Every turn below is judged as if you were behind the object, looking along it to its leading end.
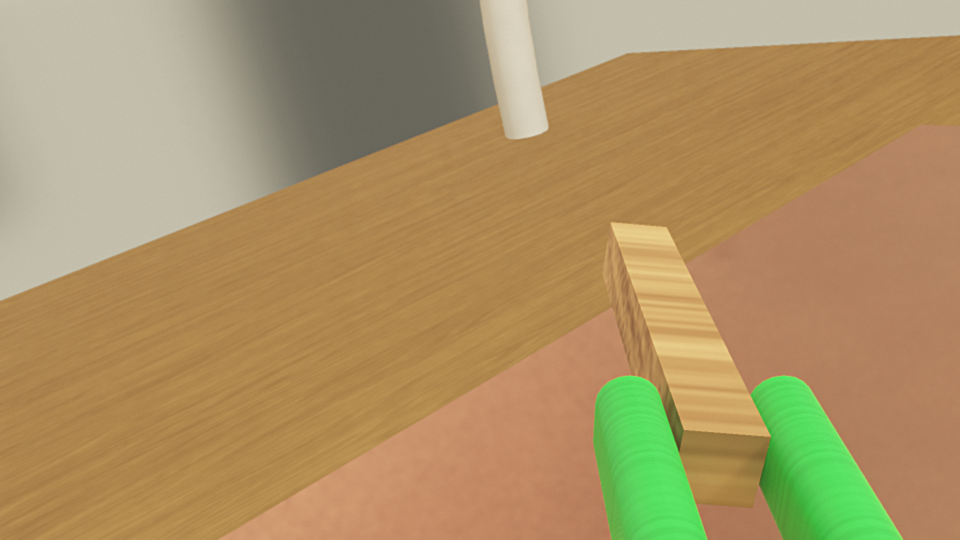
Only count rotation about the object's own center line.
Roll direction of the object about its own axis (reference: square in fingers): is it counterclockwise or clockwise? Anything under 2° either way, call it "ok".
Clockwise

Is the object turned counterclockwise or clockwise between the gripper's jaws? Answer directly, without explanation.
Clockwise
